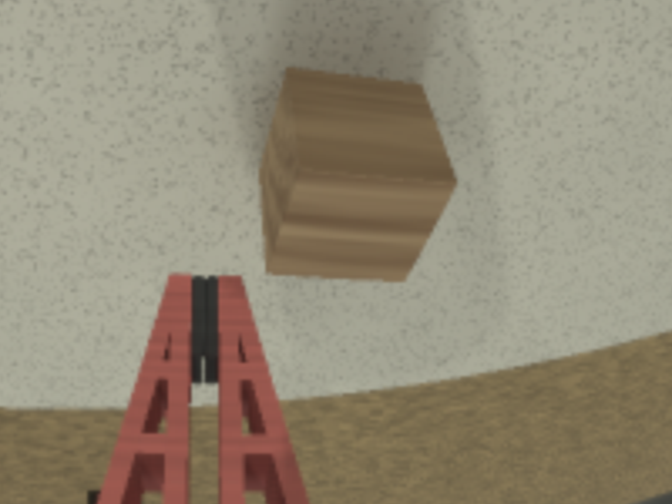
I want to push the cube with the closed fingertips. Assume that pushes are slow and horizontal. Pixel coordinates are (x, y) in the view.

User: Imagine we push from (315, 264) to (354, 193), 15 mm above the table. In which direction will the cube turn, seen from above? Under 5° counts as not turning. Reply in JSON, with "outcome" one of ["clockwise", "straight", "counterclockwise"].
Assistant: {"outcome": "counterclockwise"}
